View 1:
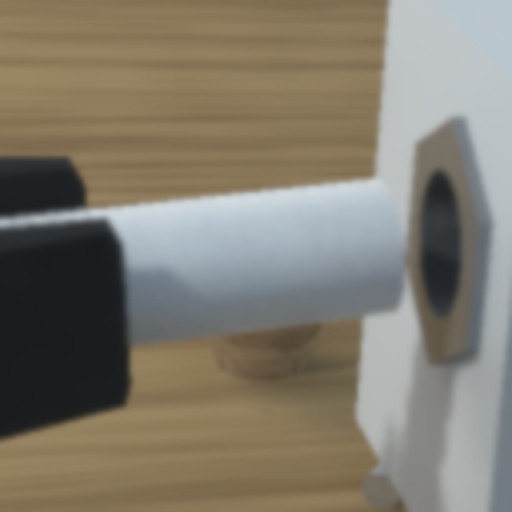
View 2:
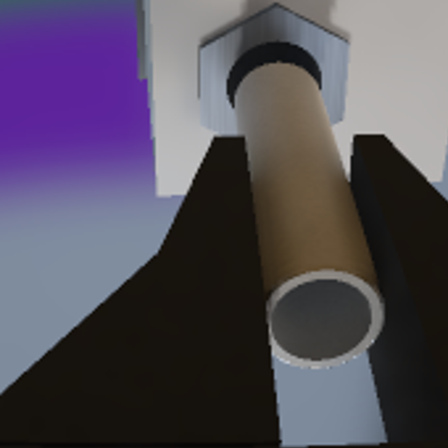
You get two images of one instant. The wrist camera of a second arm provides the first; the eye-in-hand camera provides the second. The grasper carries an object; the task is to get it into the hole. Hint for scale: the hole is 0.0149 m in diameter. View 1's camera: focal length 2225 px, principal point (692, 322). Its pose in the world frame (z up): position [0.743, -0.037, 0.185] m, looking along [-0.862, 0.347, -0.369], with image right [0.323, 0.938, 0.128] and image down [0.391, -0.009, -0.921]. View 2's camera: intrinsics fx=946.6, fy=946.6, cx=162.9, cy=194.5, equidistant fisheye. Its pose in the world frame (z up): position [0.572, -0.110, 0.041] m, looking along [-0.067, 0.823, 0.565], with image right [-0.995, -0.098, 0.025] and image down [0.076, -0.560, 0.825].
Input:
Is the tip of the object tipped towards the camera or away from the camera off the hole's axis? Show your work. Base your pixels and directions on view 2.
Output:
Tip at (277, 103)
50 mm back along its center line: (318, 304)
If it were straight, that would be at (349, 333)
The difference has a component of 35.2 px towards the camera
At about 6.92 px/mm, that's 35.2 / 6.92 = 5.1 mm
Its tail end leans asin(5.1 / 50) = 6° that way, so its tip points away from the camera
So: away

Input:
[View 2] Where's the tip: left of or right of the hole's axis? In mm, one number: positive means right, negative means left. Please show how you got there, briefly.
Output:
Tip at (277, 103), hole at (274, 85)
Gap along the axis ≈ 5.7 mm
Pushed straight in, it lands at (272, 85)
Its miss has a component of 2.4 px left
Scale that way ≈ 6.51 px/mm
Offset = 2.4 / 6.51 = 0.4 mm
So: -0.4

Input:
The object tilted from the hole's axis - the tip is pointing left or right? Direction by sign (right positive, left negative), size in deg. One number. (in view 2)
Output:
2
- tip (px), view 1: (383, 246)
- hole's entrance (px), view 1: (439, 244)
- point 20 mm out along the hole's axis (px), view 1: (235, 246)
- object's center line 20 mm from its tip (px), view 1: (177, 271)
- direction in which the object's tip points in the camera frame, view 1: [0.90, -0.13, 0.41]
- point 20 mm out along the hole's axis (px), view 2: (297, 154)
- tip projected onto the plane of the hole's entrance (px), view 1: (441, 245)

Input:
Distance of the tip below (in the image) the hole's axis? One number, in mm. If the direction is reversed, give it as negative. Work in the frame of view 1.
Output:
0.1
